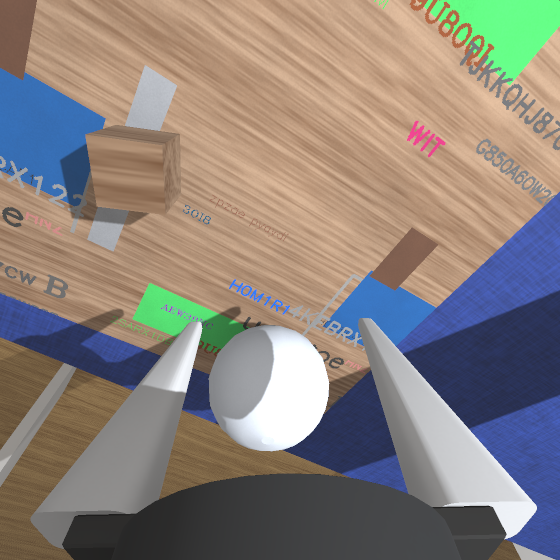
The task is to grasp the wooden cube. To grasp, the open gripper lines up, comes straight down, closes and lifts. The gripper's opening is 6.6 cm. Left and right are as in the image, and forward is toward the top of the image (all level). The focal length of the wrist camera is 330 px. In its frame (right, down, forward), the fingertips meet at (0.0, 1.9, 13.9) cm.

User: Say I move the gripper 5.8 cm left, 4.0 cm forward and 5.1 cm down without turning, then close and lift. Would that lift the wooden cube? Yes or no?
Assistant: Yes

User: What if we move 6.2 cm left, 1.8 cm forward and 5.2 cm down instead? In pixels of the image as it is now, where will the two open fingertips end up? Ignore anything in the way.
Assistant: (98, 235) and (223, 232)

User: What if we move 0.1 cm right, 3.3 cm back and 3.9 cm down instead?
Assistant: (223, 325) and (338, 323)

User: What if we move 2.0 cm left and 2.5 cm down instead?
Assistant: (169, 293) and (305, 290)
